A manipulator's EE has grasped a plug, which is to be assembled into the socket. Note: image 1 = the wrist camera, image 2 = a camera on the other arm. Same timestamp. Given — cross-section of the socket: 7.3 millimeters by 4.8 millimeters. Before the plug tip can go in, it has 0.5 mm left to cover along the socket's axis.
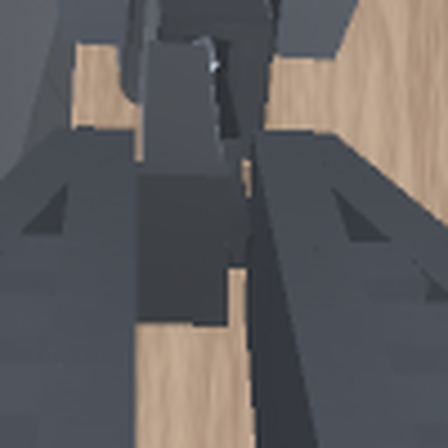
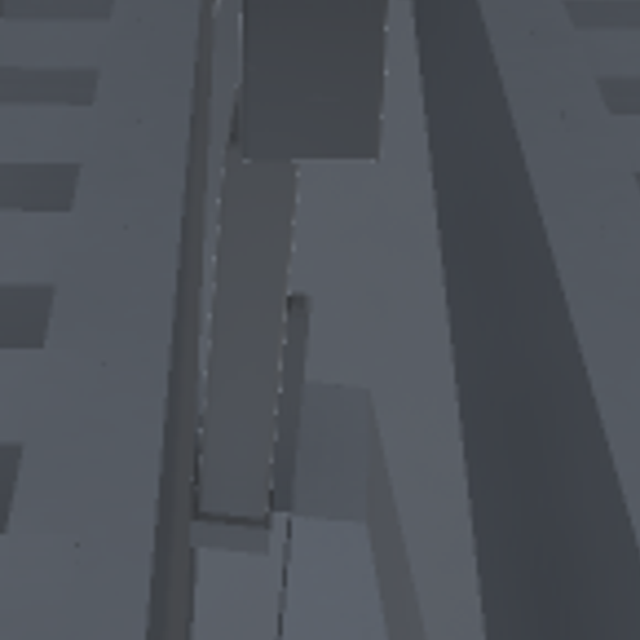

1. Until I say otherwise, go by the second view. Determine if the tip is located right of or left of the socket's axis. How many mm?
2.5 mm left
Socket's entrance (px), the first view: (211, 88)
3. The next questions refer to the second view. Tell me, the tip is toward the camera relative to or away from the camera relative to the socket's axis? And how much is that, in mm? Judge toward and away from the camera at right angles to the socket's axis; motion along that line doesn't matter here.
0.0 mm
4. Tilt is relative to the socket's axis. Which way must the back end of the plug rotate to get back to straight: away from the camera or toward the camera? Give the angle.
Away from the camera, 4°
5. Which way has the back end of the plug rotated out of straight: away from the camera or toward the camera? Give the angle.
Toward the camera, 4°
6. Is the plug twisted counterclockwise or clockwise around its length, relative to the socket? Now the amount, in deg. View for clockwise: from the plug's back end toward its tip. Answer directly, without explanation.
4° counterclockwise
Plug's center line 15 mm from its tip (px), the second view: (248, 327)
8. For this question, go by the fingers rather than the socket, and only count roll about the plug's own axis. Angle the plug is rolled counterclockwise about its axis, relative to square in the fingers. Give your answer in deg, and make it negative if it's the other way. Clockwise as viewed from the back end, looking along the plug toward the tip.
0
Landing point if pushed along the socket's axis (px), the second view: (266, 109)
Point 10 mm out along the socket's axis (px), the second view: (304, 248)
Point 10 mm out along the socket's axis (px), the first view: (224, 147)
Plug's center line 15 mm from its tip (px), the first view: (178, 165)
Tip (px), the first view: (175, 89)
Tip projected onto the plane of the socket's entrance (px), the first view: (175, 87)
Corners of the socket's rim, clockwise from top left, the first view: (181, 36), (251, 41), (240, 140), (171, 136)
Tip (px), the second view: (266, 116)
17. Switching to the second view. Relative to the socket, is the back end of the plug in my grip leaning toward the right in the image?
No
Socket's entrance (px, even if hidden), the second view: (308, 110)
